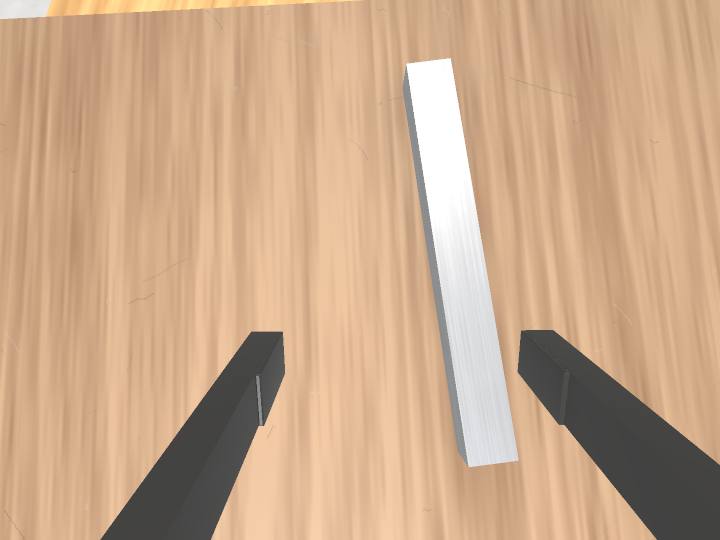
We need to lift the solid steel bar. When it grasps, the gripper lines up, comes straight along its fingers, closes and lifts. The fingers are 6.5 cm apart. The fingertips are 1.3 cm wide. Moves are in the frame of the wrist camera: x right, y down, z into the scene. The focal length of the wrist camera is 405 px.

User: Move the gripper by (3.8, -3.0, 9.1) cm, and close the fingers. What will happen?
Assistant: It's held firmly, and lifts cleanly.
